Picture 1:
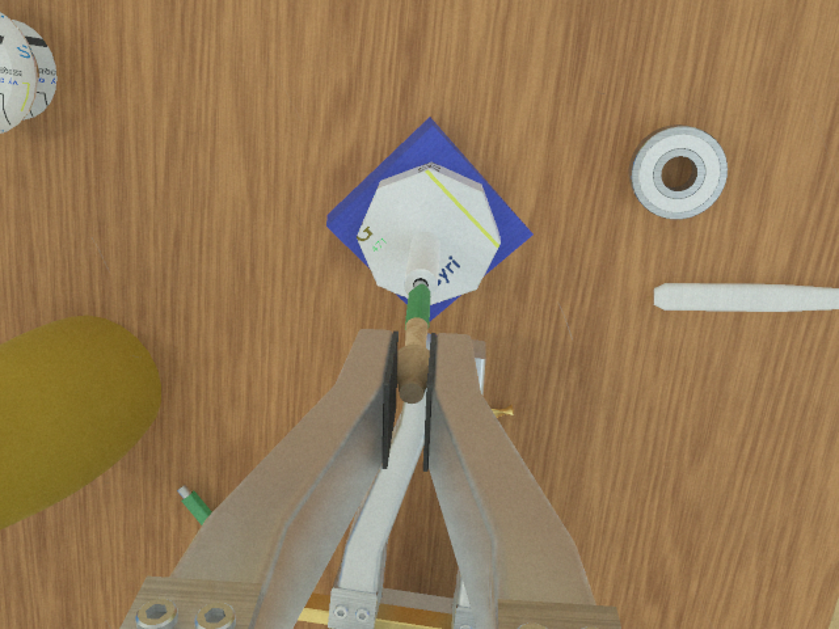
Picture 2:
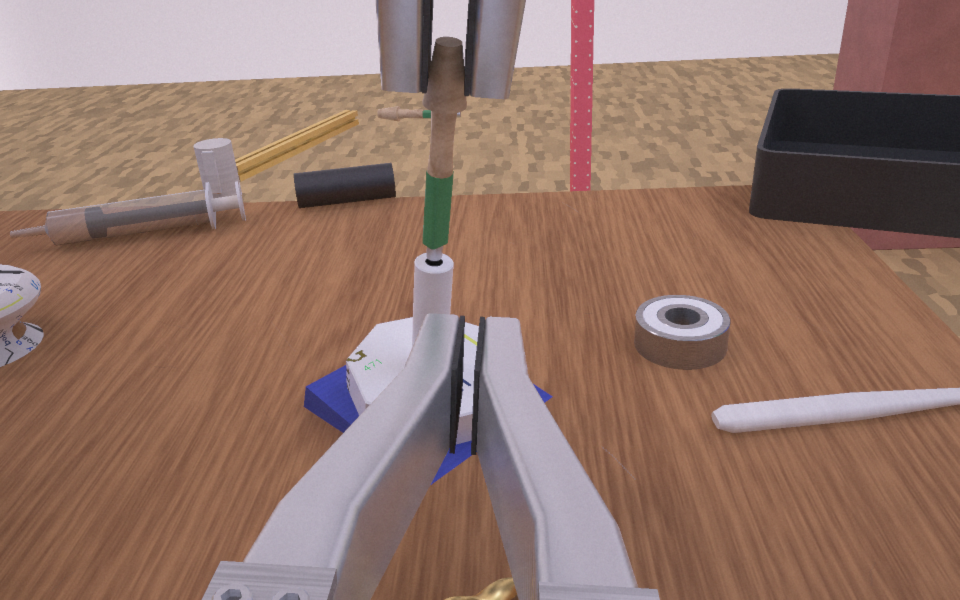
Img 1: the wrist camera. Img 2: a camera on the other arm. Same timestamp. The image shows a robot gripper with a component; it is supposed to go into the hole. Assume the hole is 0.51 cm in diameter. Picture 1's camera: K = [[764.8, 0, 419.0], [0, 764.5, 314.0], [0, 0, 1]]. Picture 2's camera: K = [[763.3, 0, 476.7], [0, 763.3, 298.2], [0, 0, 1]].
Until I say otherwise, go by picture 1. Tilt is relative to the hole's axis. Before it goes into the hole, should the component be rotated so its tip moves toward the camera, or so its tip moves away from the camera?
It should be rotated so its tip moves away from the camera.
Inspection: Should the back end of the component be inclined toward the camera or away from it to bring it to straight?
The back end should be inclined 3.8° toward the camera.
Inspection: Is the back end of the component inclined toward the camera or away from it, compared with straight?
The back end is inclined 3.8° away from the camera.
